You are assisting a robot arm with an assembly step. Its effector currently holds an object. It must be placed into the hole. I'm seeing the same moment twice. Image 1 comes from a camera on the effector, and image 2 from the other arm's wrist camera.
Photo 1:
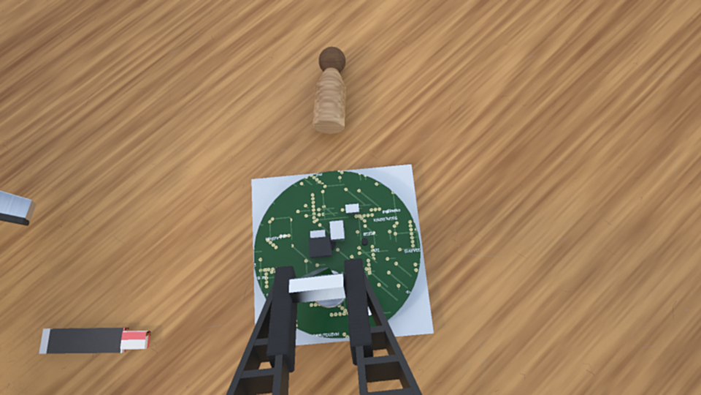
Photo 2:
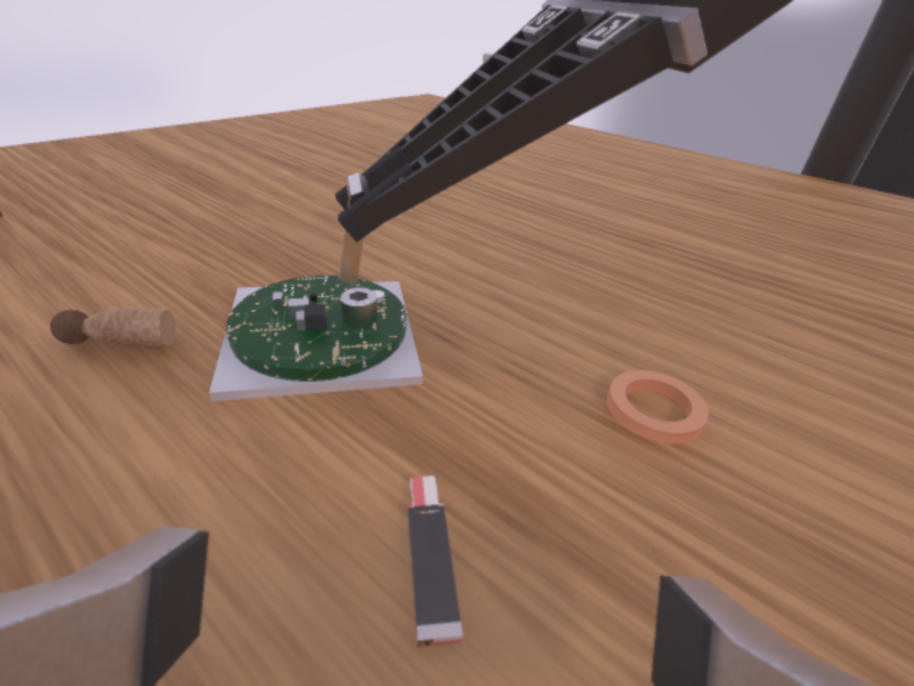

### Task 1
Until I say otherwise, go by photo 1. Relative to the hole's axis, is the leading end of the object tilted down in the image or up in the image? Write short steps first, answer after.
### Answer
Leading end at (325, 277)
30 mm back along its center line: (311, 285)
If it were straight, that would be at (317, 271)
The difference has a component of 14.2 px down in the image
At about 2.73 px/mm, that's 14.2 / 2.73 = 5.2 mm
Its rear end leans asin(5.2 / 30) = 10° that way, so its leading end points up in the image
Final answer: Up

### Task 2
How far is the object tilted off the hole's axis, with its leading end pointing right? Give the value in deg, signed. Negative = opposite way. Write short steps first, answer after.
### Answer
Leading end at (325, 277)
30 mm back along its center line: (311, 285)
If it were straight, that would be at (317, 271)
The difference has a component of 6.1 px left
At about 2.67 px/mm, that's 6.1 / 2.67 = 2.3 mm
Its rear end leans asin(2.3 / 30) = 4° that way, so its leading end points right
Final answer: 4

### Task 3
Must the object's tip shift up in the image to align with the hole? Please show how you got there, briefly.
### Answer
Leading end at (325, 277), hole at (328, 288)
Gap along the axis ≈ 9.2 mm
Pushed straight in, it lands at (327, 278)
Its miss has a component of 10.0 px up in the image
Scale that way ≈ 2.2 px/mm
Offset = 10.0 / 2.2 = 4.5 mm
Final answer: No
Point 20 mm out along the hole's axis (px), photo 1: (324, 286)
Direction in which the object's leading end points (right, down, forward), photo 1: [0.11, 0.09, 0.99]
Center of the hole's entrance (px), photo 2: (358, 296)
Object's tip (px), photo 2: (347, 279)
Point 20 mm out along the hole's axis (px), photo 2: (356, 257)
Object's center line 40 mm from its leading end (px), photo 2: (359, 197)
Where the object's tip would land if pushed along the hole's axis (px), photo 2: (348, 297)

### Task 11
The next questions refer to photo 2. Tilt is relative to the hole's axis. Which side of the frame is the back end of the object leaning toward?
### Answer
Right
